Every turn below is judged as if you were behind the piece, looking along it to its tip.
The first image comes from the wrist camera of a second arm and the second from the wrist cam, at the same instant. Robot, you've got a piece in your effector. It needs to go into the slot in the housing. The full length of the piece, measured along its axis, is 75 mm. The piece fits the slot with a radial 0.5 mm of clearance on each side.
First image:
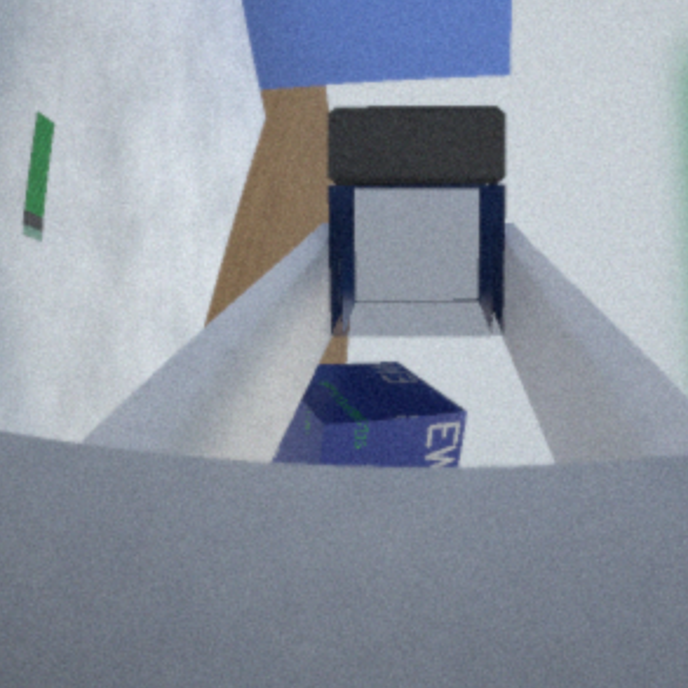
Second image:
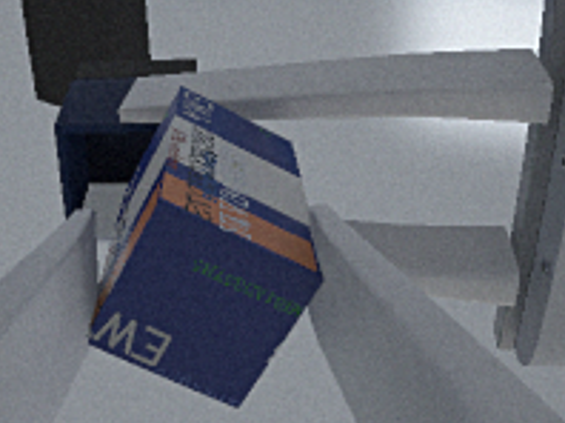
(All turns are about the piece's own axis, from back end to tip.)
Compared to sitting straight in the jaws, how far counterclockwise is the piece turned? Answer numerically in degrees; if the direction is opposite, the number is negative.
-29
